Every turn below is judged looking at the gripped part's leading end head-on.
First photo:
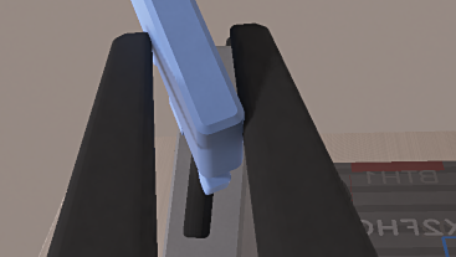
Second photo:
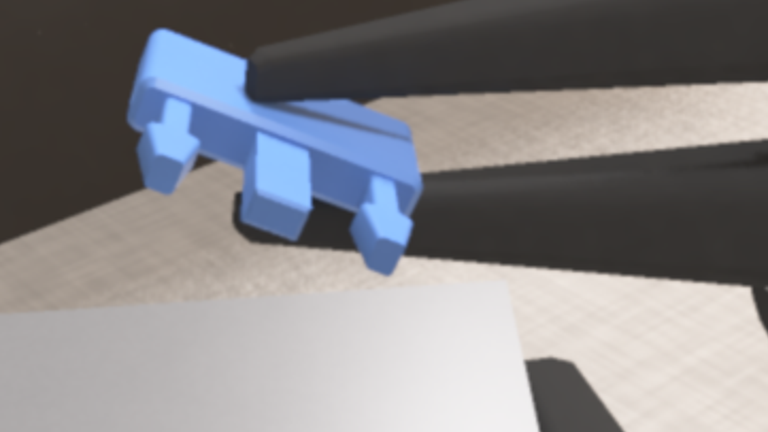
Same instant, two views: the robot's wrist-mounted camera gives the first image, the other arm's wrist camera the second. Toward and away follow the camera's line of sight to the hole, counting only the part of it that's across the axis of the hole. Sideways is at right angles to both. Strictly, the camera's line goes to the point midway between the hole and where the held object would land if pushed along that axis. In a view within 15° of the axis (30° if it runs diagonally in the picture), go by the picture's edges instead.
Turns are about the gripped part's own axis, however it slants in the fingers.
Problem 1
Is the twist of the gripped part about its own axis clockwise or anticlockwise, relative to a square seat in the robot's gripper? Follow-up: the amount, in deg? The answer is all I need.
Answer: 17° clockwise
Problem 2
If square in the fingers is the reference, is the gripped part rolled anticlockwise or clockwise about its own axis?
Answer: Clockwise
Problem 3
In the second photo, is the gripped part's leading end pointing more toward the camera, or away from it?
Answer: Toward
